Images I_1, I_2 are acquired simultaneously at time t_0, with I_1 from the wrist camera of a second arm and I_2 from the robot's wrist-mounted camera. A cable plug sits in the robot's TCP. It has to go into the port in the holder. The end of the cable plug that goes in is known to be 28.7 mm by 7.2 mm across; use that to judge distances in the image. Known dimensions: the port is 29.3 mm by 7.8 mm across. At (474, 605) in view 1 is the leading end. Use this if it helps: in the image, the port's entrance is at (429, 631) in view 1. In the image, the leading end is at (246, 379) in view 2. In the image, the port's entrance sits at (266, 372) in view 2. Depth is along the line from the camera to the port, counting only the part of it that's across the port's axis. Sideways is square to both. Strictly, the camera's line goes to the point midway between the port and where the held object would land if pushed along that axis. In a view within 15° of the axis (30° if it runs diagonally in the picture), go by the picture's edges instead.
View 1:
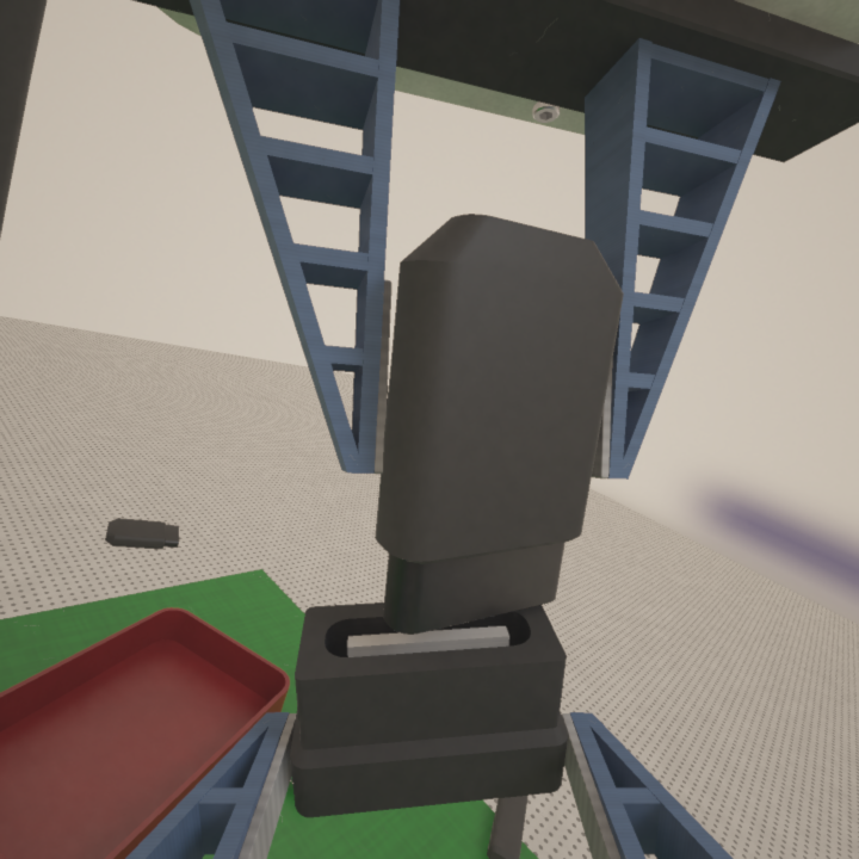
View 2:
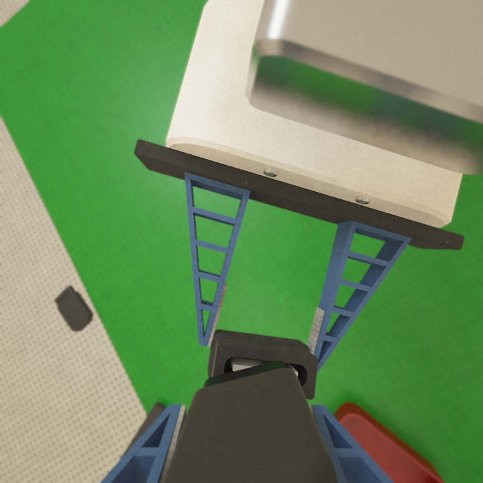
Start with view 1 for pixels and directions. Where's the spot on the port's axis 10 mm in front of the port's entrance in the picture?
(430, 571)
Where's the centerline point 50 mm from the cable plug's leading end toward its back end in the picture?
(522, 250)
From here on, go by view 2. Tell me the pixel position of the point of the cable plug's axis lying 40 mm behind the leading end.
(246, 467)
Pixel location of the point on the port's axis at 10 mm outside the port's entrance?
(272, 382)
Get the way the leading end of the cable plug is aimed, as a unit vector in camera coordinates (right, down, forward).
[0.01, 0.03, 1.00]
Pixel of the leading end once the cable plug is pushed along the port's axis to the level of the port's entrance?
(245, 377)
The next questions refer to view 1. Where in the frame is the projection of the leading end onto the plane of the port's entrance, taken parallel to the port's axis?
(474, 617)
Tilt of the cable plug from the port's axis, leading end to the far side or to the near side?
near side
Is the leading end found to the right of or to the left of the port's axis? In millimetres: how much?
right, 6 mm
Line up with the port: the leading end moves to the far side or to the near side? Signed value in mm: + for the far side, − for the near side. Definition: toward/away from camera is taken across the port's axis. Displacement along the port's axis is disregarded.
-3
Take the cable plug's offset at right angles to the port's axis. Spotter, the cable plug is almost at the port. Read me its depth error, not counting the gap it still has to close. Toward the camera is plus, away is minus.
-3 mm
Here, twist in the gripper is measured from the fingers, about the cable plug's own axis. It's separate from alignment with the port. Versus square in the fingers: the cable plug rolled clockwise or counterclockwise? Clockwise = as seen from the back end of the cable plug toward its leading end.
counterclockwise
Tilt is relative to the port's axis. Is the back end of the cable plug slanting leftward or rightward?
It slants rightward.
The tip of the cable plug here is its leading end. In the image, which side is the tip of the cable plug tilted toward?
Left
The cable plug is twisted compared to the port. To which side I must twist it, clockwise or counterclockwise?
Clockwise
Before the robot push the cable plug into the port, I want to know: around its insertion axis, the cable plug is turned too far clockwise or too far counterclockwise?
Too far counterclockwise
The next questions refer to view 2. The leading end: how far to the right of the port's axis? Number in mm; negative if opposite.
-7
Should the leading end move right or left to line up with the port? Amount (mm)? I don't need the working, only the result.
right, 7 mm
